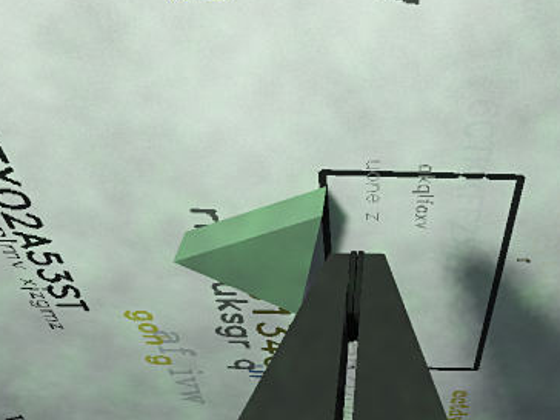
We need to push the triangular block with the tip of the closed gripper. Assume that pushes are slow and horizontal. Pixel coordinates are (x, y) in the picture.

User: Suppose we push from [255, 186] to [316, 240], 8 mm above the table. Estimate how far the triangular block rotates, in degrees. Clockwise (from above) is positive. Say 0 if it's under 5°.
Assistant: 40
